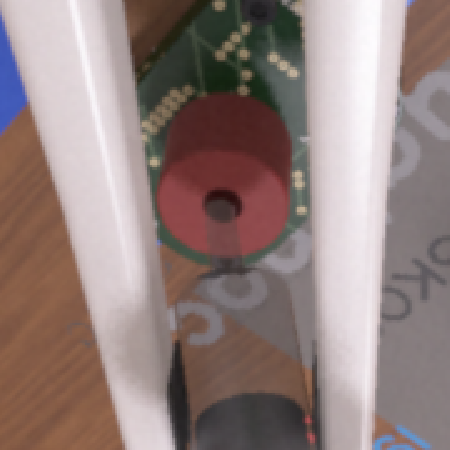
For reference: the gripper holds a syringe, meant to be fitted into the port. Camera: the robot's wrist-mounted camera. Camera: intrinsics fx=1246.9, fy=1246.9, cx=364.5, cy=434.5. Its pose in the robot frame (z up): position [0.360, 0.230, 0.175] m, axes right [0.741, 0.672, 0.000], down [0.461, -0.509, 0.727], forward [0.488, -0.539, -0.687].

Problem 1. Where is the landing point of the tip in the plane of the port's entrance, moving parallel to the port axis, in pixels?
(222, 189)

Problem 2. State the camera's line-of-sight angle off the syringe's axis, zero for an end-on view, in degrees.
49

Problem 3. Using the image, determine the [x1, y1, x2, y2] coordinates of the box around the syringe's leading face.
[205, 200, 233, 219]

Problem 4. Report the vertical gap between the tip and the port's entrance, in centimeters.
0.5

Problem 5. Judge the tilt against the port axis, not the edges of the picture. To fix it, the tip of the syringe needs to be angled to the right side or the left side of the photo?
It needs to be angled to the right side.

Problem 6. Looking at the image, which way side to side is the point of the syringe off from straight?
Left

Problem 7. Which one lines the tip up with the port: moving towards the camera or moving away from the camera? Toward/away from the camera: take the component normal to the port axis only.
Away

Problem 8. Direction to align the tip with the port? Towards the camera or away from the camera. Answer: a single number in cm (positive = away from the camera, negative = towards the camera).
0.3

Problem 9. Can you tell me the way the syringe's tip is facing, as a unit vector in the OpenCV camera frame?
[-0.17, -0.85, 0.50]

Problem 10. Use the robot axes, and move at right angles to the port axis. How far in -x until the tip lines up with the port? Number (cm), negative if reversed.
-0.2

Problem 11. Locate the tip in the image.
(219, 209)

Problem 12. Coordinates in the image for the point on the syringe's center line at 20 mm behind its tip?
(235, 320)

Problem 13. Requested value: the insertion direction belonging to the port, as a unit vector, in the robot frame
[0.00, 0.00, -1.00]

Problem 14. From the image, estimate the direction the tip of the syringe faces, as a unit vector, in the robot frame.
[-0.27, 0.05, -0.96]

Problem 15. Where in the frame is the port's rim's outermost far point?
(220, 222)

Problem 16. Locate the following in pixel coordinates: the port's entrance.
(222, 205)

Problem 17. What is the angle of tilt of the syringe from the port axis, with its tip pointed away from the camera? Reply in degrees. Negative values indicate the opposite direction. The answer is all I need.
-11
